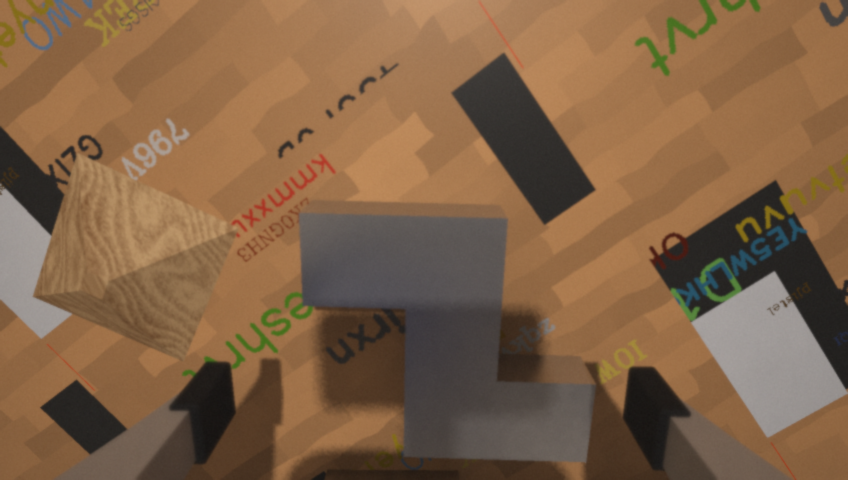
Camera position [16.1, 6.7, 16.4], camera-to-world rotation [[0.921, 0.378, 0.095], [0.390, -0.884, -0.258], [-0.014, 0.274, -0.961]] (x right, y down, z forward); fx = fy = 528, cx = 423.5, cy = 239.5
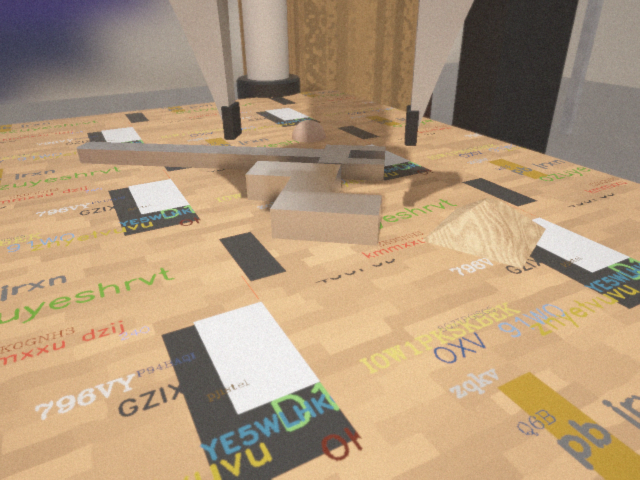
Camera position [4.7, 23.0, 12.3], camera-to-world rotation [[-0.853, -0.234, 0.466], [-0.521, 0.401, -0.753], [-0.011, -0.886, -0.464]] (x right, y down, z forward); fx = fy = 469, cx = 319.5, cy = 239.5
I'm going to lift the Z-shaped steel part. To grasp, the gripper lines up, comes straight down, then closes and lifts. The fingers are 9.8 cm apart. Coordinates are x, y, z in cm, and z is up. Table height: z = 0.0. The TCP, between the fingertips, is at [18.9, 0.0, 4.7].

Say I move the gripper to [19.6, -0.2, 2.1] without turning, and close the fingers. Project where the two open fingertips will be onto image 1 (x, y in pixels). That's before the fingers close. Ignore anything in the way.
[287, 351] and [613, 355]

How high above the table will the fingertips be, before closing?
2.1 cm

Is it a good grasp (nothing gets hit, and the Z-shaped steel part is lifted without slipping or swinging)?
No

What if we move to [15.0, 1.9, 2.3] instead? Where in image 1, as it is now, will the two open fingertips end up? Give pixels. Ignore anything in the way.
[152, 235] and [503, 238]

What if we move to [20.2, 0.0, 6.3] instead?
[263, 445] and [700, 451]
